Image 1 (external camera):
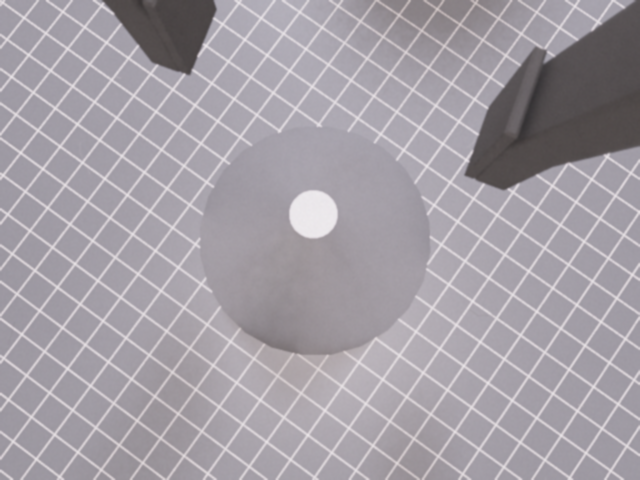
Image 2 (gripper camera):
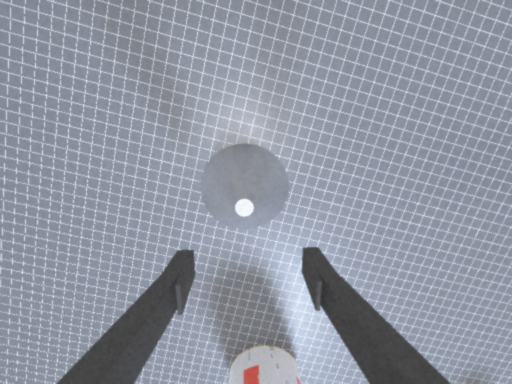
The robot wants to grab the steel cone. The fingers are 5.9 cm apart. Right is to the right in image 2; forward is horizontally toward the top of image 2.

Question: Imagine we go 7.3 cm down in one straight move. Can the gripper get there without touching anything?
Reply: No.
